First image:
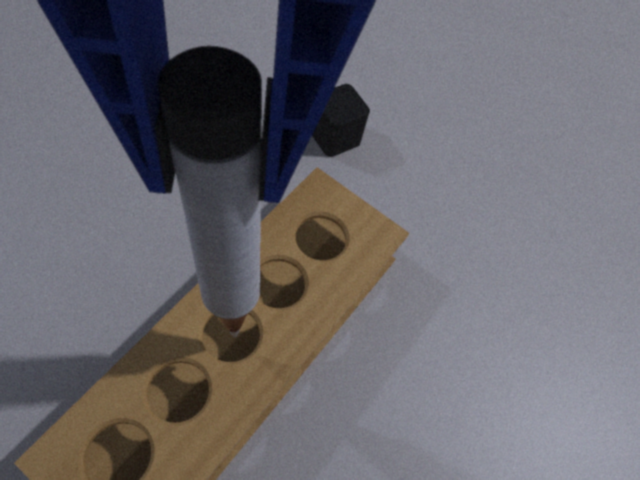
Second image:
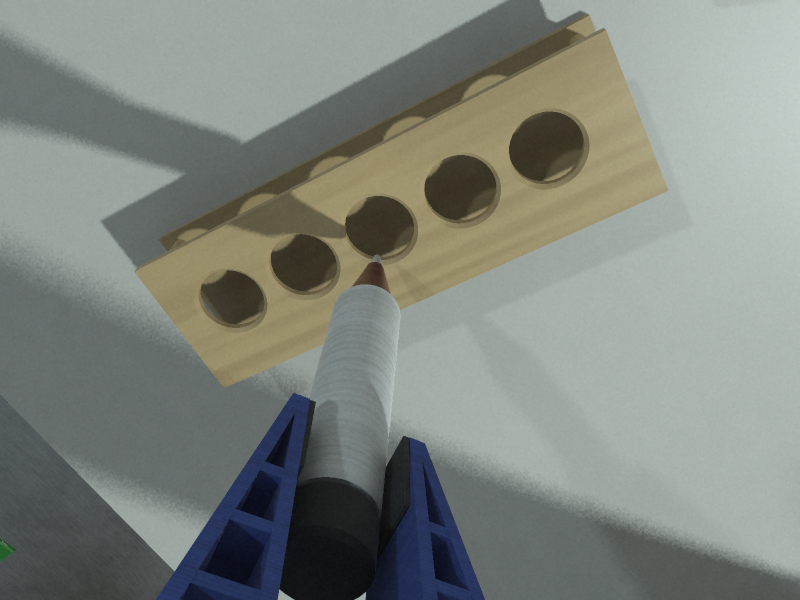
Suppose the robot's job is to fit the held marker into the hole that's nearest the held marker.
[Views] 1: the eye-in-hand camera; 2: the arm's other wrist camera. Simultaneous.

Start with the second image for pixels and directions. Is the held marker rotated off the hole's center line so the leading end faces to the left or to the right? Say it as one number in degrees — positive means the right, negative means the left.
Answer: 1

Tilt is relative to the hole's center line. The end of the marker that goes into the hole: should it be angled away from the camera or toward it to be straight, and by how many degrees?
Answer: Toward the camera, 2°

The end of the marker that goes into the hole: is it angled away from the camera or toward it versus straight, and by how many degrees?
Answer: Away from the camera, 2°

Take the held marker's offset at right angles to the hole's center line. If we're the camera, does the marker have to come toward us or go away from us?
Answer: toward us

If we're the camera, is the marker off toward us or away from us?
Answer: away from us

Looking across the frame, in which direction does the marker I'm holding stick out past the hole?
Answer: To the right.

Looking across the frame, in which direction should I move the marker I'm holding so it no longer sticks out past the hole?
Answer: To the left.
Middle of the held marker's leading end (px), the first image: [234, 334]
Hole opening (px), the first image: [231, 332]
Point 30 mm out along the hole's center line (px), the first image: [228, 300]
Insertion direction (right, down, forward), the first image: [-0.12, 0.47, 0.87]
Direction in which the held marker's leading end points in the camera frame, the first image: [-0.10, 0.50, 0.86]
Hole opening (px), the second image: [379, 230]
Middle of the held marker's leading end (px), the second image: [377, 257]
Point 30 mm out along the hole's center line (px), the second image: [371, 278]
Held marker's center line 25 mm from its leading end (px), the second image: [369, 297]
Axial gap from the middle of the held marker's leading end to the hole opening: 9 mm
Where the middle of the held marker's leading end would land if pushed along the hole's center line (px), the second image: [379, 243]
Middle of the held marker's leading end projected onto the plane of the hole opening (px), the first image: [235, 343]
